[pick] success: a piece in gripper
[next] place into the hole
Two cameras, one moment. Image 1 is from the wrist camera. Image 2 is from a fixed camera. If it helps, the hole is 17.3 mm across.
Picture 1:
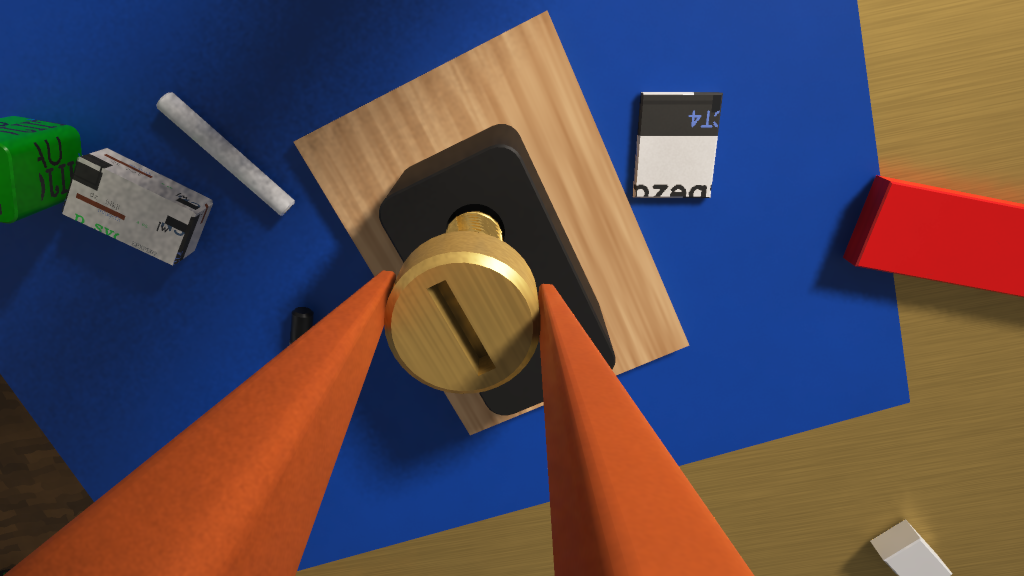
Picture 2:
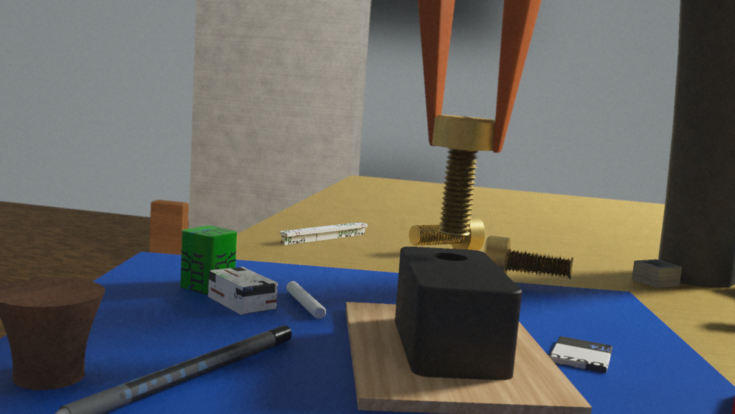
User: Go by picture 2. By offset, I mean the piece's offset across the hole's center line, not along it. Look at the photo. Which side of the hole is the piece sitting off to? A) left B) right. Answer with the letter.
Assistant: B

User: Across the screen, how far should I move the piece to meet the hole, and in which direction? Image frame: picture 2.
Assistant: 0.8 mm to the left

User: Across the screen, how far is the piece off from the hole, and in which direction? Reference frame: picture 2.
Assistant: 0.8 mm to the right

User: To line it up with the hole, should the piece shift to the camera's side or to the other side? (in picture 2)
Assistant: the camera's side
